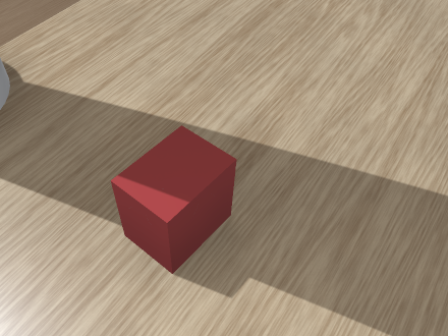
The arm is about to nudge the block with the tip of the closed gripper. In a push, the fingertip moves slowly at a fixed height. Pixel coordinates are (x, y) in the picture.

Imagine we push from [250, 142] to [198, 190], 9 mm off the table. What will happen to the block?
It slides along with almost no turn.
